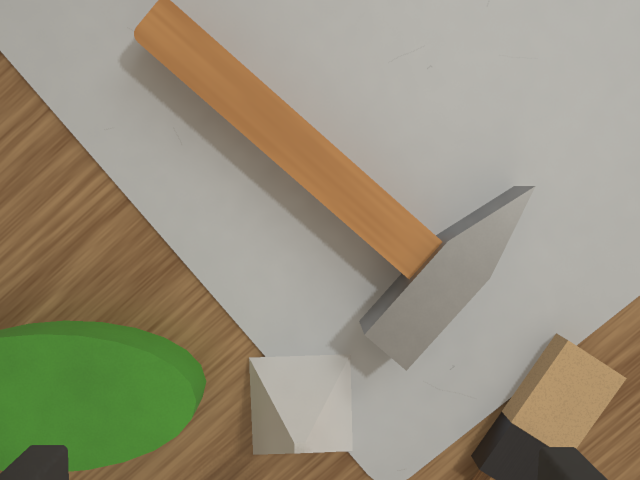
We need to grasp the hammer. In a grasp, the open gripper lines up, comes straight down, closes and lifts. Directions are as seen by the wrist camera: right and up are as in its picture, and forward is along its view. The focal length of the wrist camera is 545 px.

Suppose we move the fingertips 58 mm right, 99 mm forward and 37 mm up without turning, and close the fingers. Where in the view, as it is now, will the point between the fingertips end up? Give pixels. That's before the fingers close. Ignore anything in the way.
[455, 276]

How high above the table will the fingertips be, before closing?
32 mm

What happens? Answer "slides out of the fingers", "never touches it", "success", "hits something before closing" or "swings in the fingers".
never touches it

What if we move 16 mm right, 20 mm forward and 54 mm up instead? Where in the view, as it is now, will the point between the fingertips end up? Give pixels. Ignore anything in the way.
[369, 229]

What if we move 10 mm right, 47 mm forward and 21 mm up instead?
[343, 339]
